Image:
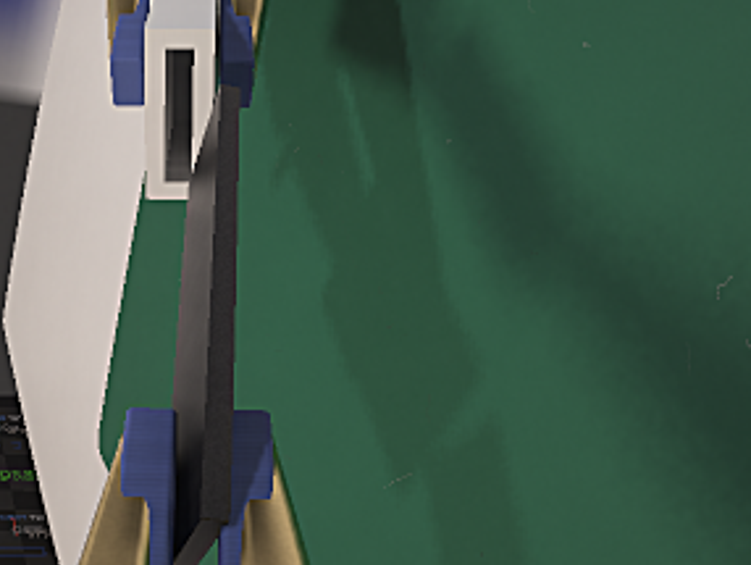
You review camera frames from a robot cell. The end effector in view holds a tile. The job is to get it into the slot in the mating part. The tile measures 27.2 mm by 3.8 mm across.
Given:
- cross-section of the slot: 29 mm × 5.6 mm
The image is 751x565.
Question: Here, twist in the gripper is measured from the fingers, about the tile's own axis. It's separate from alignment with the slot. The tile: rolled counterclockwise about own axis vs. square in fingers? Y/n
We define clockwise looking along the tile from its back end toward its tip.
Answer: No
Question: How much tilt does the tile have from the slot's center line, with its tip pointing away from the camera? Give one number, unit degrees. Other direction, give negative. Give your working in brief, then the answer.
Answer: If it were straight, the tile would be seen about 22° from end-on
It's seen about 41° from end-on
Its back end leans 41 - 22 = 19° away from the camera, so its tip points towards the camera
Answer: -19
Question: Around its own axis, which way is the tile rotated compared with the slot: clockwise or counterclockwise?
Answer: Clockwise
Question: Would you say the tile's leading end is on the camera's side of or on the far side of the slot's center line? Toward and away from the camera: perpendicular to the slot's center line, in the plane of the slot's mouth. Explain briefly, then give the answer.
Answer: Tip at [212, 137], slot at [178, 117]
Gap along the axis ≈ 4.5 mm
Pushed straight in, it lands at [212, 129]
Its miss has a component of 10.5 px away from the camera
Scale that way ≈ 4.59 px/mm
Offset = 10.5 / 4.59 = 2.3 mm
Answer: Far side
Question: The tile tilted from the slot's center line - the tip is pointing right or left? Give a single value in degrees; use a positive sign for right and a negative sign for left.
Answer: 1
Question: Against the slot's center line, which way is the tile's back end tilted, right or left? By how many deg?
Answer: 1° left
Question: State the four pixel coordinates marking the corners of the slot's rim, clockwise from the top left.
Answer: [164, 48], [193, 48], [191, 182], [164, 182]
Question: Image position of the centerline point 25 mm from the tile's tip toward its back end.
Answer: [207, 230]
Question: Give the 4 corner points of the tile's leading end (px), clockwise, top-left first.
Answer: [220, 83], [240, 87], [206, 187], [188, 183]
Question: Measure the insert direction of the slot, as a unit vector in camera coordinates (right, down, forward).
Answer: [0.00, -0.60, 0.80]
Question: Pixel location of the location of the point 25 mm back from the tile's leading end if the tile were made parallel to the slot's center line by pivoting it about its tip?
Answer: [212, 192]
